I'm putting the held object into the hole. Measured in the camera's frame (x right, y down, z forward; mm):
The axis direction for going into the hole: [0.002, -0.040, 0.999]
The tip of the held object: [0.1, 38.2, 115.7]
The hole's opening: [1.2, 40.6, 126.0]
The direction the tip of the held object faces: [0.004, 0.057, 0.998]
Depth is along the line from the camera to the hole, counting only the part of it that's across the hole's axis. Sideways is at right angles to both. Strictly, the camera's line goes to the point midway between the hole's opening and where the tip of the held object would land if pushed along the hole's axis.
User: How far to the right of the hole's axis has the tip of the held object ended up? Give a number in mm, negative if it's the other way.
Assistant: -1
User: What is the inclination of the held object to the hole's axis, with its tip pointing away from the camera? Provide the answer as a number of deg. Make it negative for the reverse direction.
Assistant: +6
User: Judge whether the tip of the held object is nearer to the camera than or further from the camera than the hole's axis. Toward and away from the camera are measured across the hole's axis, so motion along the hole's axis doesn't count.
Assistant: Nearer
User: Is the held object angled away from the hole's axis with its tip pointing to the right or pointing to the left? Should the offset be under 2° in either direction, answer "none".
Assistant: none
